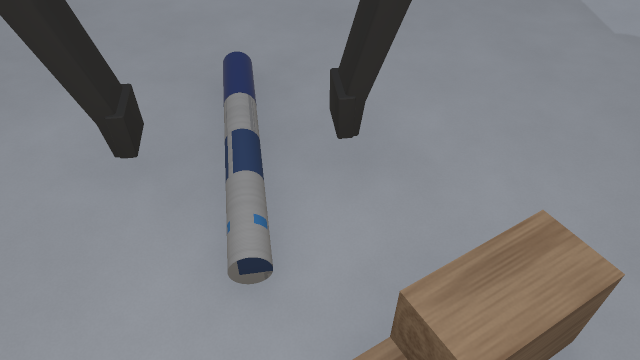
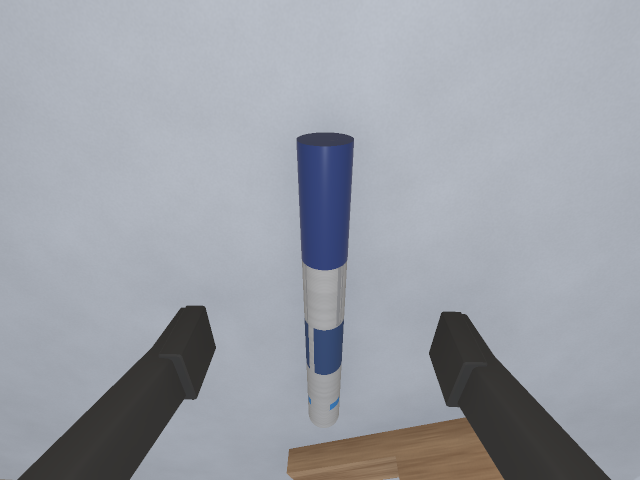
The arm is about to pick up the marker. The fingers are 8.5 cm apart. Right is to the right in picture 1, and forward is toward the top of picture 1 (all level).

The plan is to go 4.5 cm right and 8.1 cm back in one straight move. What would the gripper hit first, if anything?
The stepped block
